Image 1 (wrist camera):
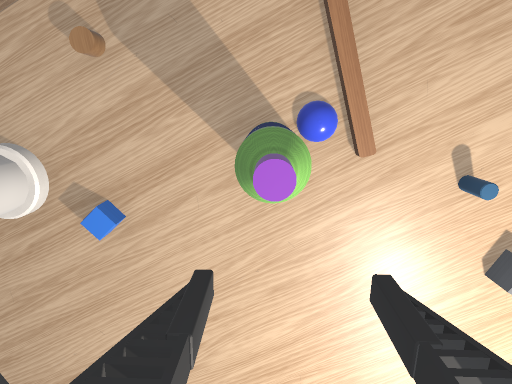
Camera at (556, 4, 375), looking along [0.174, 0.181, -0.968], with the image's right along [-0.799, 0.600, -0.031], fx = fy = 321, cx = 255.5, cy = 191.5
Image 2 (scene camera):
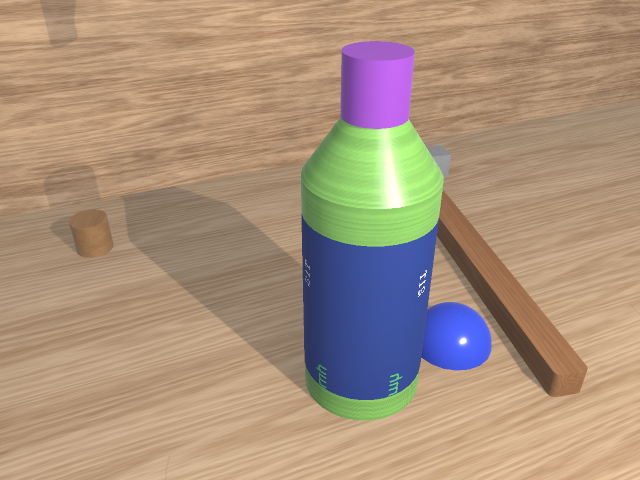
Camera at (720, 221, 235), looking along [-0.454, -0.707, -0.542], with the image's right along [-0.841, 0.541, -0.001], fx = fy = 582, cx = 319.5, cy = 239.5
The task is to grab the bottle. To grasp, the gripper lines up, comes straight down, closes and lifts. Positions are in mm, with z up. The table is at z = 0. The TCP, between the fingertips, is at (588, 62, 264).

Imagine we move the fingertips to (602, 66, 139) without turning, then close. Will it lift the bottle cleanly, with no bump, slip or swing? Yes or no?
No

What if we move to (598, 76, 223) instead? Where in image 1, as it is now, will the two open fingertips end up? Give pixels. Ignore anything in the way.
(227, 270) and (342, 274)

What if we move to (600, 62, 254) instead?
(195, 285) and (336, 289)
